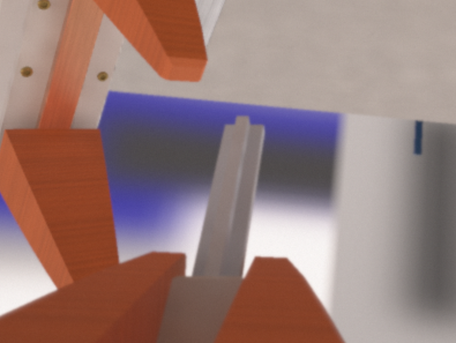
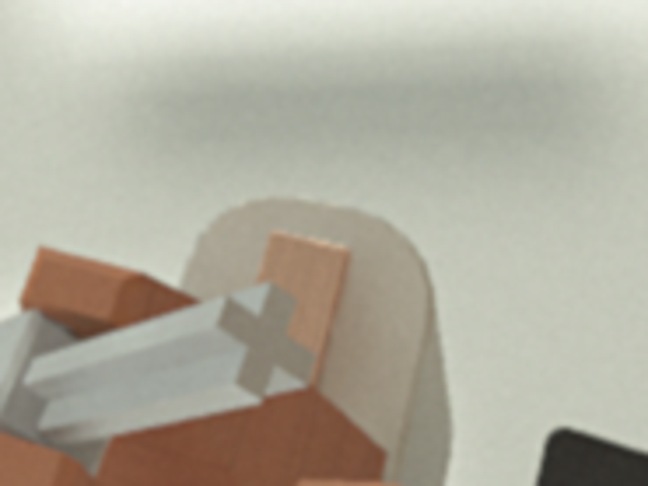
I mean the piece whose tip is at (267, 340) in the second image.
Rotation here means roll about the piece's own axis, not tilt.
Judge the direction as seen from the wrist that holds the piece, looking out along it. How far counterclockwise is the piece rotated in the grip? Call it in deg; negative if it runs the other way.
4
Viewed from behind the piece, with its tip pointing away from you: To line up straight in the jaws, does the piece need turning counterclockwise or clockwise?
Clockwise
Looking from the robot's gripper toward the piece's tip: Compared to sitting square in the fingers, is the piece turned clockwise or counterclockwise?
Counterclockwise
